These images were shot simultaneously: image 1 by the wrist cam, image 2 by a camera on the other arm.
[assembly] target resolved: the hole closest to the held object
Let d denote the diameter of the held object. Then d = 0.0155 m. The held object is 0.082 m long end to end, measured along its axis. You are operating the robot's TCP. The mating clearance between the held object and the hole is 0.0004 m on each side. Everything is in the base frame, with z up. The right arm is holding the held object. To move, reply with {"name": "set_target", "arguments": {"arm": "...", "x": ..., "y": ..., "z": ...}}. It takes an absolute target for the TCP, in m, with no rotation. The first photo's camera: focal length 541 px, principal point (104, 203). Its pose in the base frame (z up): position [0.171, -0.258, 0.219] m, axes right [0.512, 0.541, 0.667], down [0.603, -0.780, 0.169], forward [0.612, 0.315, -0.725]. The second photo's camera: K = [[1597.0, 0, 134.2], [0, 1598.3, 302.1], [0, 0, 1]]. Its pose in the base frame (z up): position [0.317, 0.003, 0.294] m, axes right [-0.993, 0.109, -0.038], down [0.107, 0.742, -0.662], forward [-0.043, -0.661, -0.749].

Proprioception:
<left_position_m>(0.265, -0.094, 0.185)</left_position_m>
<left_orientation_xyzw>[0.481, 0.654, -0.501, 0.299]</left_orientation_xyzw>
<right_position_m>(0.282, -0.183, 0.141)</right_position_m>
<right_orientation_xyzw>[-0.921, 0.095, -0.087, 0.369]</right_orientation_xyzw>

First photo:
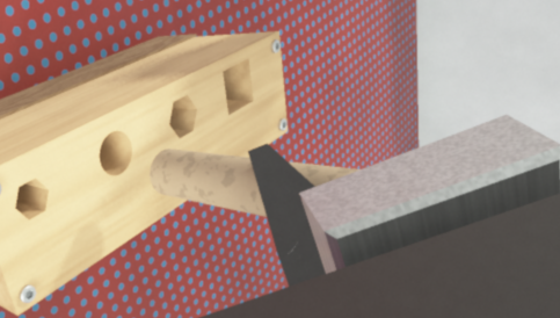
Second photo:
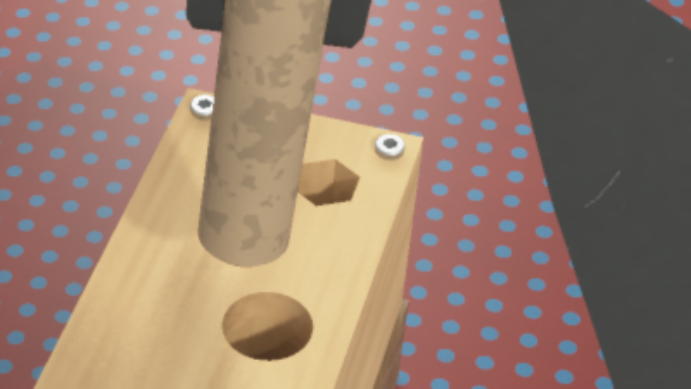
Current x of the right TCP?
0.282 m
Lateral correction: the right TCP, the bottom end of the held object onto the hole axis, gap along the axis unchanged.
{"name": "set_target", "arguments": {"arm": "right", "x": 0.277, "y": -0.182, "z": 0.141}}
